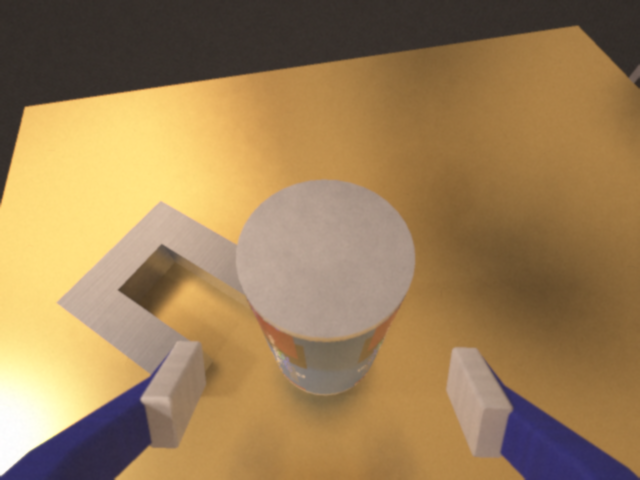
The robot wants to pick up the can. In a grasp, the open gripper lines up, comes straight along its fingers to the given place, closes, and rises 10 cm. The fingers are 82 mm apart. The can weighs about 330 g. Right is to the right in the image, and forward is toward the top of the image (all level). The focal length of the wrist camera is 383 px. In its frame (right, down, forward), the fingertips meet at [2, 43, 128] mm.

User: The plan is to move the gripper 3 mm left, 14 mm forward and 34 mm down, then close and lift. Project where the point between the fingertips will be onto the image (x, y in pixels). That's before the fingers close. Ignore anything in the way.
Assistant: [317, 350]

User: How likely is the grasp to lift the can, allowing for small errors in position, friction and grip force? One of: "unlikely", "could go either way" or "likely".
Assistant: unlikely

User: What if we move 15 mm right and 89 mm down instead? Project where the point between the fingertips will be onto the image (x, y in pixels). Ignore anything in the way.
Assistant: [352, 403]

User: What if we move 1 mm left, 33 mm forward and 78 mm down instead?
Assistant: [323, 335]

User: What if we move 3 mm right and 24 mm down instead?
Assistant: [333, 380]

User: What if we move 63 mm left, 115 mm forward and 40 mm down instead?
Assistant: [213, 177]
